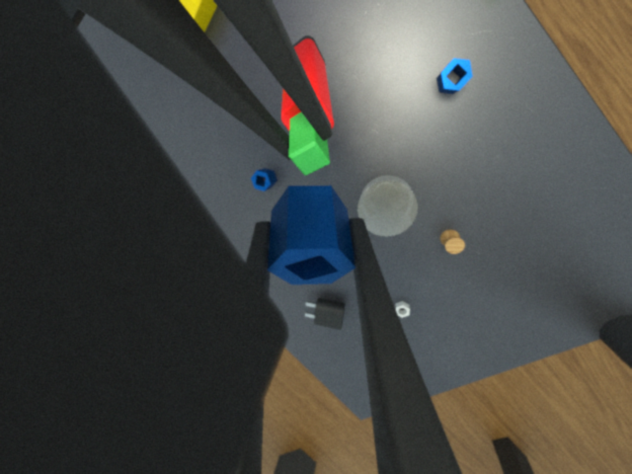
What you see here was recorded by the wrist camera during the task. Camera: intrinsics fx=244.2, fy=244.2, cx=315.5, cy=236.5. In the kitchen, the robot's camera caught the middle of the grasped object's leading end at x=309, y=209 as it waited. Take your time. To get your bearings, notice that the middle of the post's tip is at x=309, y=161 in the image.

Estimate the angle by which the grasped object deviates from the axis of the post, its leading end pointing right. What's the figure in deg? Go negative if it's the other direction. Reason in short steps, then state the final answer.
Leading end at x=309, y=209
20 mm back along its center line: x=311, y=255
If it were straight, that would be at x=311, y=255
The difference has a component of 0.0 px left
At about 3.04 px/mm, that's 0.0 / 3.04 = 0.0 mm
Its back end leans asin(0.0 / 20) = 0° that way
So: 0
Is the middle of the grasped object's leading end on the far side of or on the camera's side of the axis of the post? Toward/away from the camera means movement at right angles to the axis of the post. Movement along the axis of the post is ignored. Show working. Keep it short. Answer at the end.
Leading end at x=309, y=209, post at x=309, y=161
Gap along the axis ≈ 21.5 mm
Pushed straight on, it lands at x=308, y=170
Its miss has a component of 8.7 px away from the camera
Scale that way ≈ 1.92 px/mm
Offset = 8.7 / 1.92 = 4.5 mm
So: Far side
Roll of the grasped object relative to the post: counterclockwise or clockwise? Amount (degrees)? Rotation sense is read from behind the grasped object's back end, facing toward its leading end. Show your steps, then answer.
Across its leading end, its midline runs from x=282, y=219 to x=339, y=197
Matched to the post, that would run from x=283, y=220 to x=339, y=196
So it's rolled about 2° clockwise
So: 2° clockwise
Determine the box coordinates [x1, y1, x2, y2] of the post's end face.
[291, 145, 327, 175]
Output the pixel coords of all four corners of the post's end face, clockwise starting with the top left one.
x=291, y=158, x=314, y=145, x=327, y=164, x=305, y=175
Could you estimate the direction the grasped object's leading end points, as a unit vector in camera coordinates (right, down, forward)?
[-0.04, -0.83, 0.56]
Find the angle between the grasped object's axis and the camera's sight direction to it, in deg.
50
